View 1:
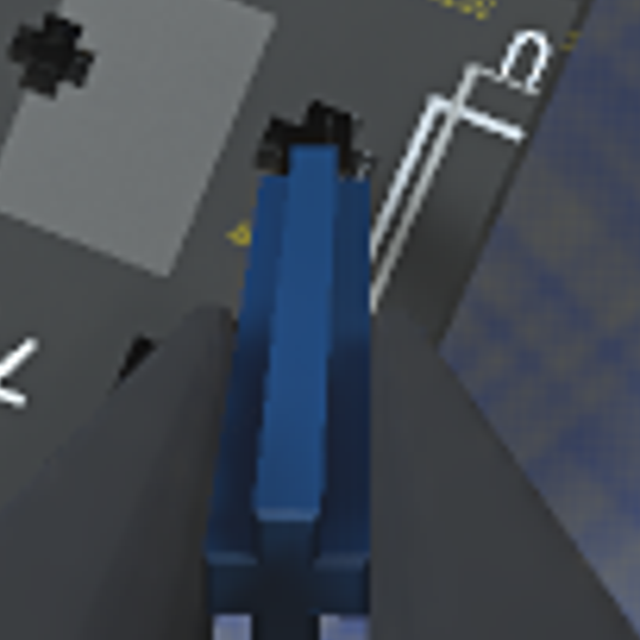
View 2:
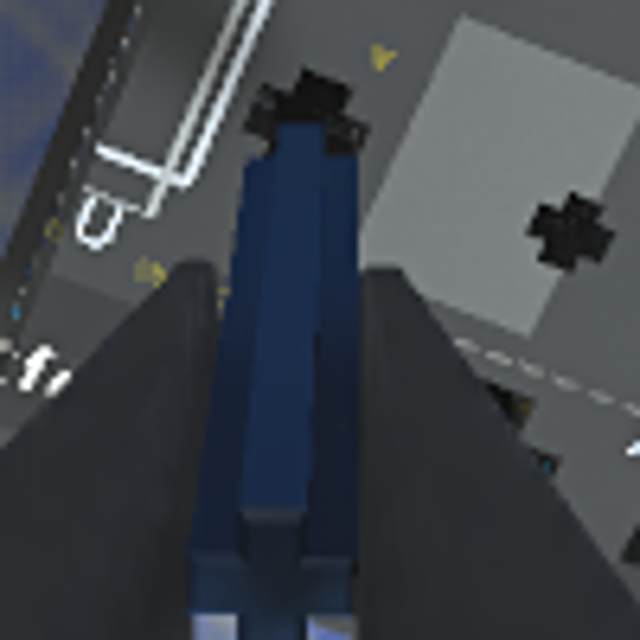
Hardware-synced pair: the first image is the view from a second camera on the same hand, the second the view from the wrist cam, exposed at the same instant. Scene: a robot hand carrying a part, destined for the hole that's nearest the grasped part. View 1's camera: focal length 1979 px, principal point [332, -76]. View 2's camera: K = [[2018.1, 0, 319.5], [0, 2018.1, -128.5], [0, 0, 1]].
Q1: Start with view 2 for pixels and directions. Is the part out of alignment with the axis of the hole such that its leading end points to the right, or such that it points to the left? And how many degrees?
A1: Left, 1 degree
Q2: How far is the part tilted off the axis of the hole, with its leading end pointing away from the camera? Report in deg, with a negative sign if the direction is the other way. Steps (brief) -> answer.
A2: If it were straight, the part would be seen about 25° from end-on
It's seen about 22° from end-on
Its tail end leans 25 - 22 = 3° nearer to the camera, so its leading end points further from the camera
So: 3
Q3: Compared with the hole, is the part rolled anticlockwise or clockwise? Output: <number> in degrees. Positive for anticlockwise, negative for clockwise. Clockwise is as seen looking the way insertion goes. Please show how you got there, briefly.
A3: Across its leading end, its midline runs from [246, 175] to [356, 177]
Matched to the hole, that would run from [250, 155] to [352, 196]
So it's rolled about 22° anticlockwise
So: 22
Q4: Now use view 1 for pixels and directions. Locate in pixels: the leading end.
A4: [314, 196]
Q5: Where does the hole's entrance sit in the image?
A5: [315, 161]
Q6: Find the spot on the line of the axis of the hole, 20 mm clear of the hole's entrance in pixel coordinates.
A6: [315, 245]
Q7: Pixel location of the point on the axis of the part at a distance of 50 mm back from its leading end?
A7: [287, 572]
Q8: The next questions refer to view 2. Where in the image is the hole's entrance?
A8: [306, 128]
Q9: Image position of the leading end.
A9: [301, 176]
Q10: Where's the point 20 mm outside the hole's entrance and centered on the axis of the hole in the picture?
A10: [291, 252]
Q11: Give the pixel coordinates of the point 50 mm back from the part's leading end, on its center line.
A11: [273, 571]
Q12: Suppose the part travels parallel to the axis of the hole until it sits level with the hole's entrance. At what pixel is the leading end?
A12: [307, 126]
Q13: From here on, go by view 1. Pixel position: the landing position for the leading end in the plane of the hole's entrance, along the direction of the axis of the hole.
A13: [314, 163]
